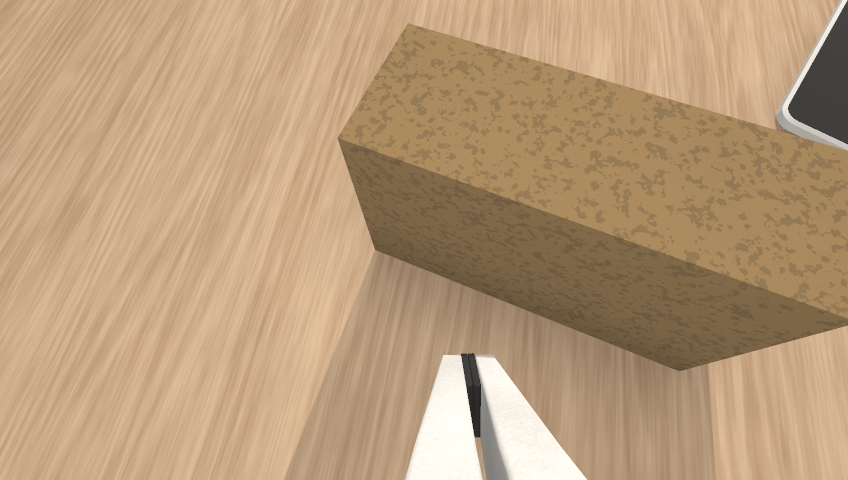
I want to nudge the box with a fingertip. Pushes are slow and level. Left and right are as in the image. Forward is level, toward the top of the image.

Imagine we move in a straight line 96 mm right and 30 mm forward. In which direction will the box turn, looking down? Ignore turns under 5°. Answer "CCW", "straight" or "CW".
CCW

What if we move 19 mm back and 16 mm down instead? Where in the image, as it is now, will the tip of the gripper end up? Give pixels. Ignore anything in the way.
(467, 440)

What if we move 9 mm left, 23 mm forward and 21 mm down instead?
(440, 321)

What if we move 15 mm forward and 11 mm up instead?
(467, 324)

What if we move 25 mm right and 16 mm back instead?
(550, 429)
